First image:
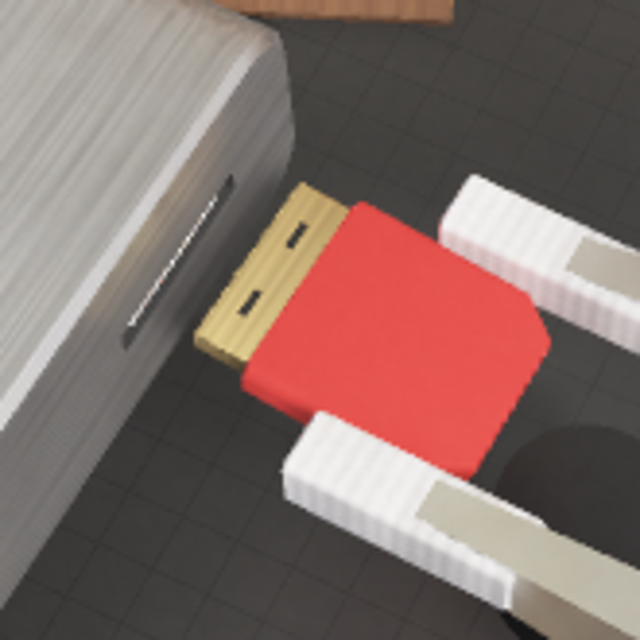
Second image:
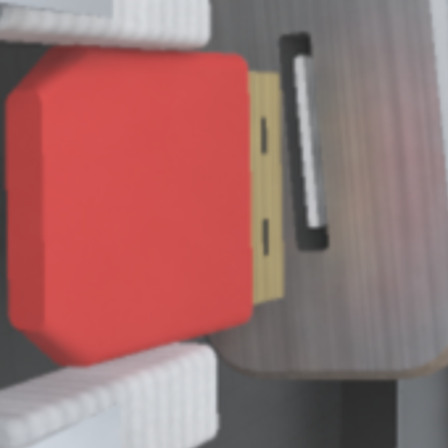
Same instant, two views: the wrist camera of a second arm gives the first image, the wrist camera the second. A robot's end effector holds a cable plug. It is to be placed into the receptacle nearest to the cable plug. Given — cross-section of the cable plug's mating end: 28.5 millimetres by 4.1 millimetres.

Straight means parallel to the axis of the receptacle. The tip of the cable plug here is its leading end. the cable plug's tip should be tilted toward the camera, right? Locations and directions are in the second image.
no

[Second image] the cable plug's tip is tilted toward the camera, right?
yes

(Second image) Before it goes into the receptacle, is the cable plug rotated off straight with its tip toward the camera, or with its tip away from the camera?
It's rotated with its tip toward the camera.

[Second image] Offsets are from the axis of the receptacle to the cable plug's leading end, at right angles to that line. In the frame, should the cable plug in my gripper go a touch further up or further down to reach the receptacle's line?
up

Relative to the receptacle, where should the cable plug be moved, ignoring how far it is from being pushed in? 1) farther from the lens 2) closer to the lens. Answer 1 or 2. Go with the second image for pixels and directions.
2

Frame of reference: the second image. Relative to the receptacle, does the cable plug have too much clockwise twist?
Yes.

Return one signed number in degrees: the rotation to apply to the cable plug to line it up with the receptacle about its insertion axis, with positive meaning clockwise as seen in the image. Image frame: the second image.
-4

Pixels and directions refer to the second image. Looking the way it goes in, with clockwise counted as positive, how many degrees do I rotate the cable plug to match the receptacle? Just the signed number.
-4
